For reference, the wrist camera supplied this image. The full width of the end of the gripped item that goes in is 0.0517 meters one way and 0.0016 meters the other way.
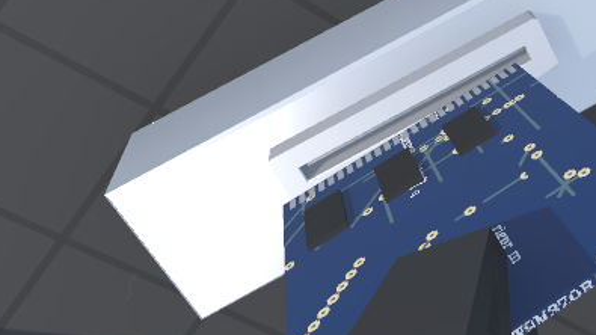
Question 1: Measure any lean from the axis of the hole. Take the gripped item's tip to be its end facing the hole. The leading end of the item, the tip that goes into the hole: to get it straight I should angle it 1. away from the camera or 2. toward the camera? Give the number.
2

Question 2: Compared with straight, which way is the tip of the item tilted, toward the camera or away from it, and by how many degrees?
Away from the camera, 8°

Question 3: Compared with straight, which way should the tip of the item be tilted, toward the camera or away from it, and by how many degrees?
Toward the camera, 8°

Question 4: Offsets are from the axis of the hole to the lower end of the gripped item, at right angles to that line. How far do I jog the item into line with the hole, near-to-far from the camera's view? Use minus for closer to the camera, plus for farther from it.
+3 mm

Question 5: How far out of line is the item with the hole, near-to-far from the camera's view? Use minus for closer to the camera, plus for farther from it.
-3 mm

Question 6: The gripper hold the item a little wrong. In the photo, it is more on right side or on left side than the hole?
Left side

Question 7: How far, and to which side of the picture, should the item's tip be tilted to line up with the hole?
5° to the right
